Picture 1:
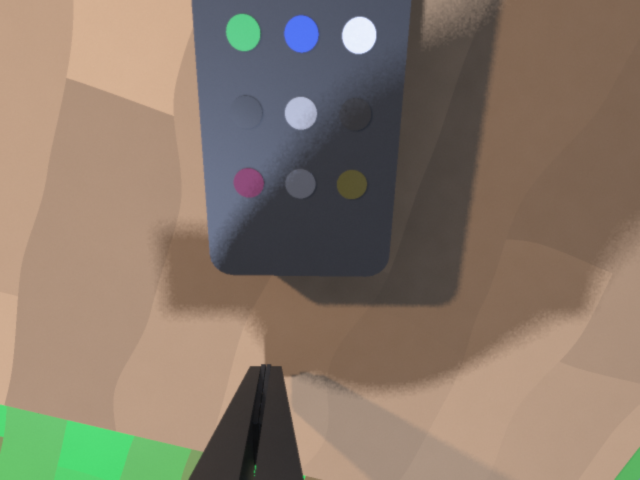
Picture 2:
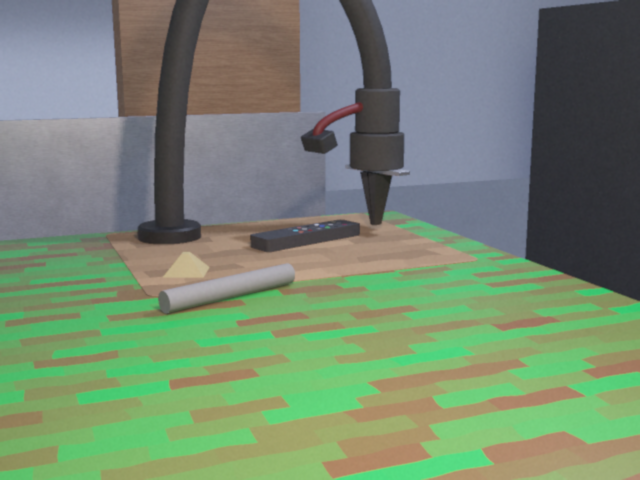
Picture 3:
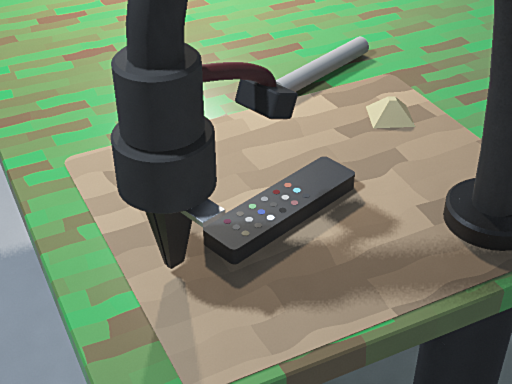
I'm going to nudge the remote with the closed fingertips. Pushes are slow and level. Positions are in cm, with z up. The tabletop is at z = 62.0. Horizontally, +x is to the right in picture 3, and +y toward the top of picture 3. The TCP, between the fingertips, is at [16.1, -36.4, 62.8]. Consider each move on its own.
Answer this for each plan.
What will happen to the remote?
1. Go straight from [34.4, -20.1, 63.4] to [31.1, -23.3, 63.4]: It slides along with almost no turn.
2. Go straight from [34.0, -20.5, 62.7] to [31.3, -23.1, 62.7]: It slides along with almost no turn.
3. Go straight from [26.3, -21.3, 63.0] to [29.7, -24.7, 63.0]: It slides, and turns clockwise by about 15° (seen from above).
